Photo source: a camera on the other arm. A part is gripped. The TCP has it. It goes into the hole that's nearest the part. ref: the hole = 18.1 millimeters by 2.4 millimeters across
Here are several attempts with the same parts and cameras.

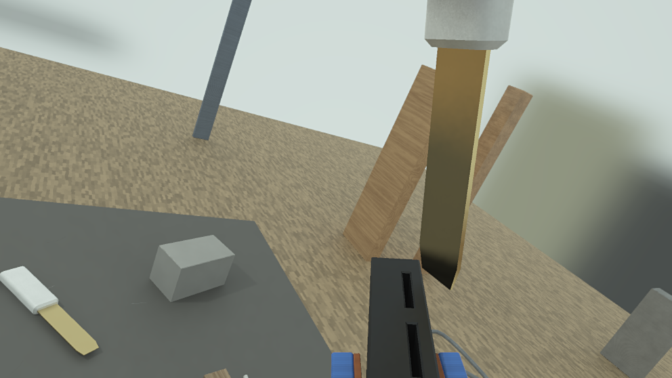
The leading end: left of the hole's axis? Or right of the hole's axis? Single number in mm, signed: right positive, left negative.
8.1
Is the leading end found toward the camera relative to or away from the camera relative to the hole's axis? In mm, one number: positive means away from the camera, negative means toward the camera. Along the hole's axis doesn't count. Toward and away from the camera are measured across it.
2.5
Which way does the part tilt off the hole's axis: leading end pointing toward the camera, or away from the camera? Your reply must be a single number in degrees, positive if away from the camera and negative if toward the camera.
0
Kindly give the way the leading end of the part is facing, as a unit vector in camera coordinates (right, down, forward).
[-0.01, 0.93, 0.37]
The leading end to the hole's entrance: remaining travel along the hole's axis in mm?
3.4 mm

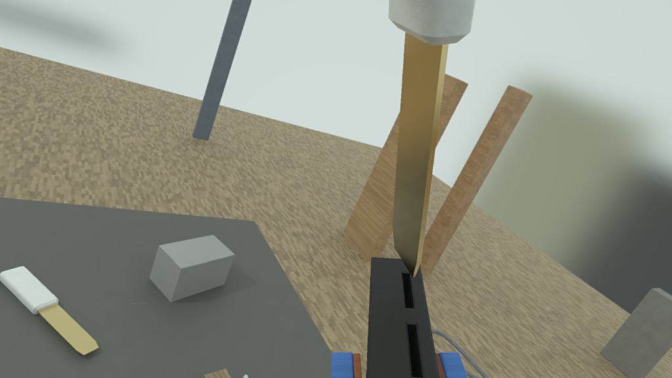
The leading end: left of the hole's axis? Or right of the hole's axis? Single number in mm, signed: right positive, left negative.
-1.8
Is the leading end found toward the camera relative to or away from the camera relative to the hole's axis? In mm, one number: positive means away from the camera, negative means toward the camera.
1.1
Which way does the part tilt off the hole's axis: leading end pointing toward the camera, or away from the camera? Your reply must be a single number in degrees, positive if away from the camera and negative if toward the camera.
13
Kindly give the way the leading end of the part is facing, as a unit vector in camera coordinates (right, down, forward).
[0.03, 0.83, 0.56]
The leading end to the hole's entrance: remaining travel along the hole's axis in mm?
8.5 mm

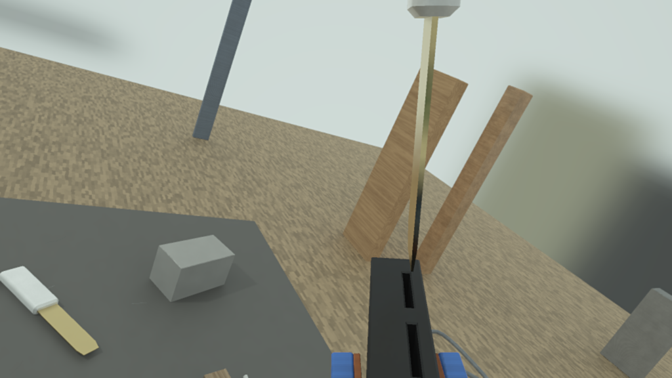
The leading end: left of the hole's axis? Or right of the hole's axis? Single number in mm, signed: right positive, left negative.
0.0
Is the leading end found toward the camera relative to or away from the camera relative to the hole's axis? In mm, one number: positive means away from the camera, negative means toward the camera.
0.0
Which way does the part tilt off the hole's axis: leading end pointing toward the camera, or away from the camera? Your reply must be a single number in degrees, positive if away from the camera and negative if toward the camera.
0
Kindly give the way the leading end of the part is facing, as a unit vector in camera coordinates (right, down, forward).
[-0.01, 0.93, 0.37]
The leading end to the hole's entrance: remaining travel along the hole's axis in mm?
10.3 mm
